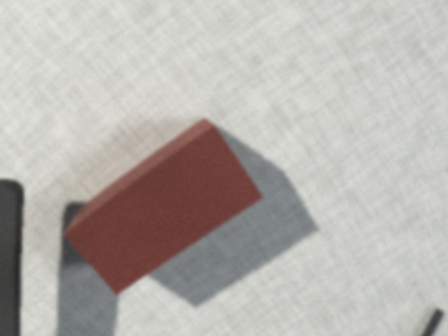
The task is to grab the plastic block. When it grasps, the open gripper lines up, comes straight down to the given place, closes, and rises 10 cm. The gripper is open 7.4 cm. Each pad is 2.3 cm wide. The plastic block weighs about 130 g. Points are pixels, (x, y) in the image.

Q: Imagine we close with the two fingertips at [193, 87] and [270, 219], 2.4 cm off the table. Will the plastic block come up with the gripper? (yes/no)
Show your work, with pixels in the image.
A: Way in: clear.
The fingers overlap it by 2.1 cm from their tips.
Width at the pads: 3.8 cm
Once gripped, the pads press on it head-on.
Weight: about 130 g
Center of mass: [162, 201], 3.8 cm horizontally from the middle of where it's gripped
The pads can hold that.
Answer: yes
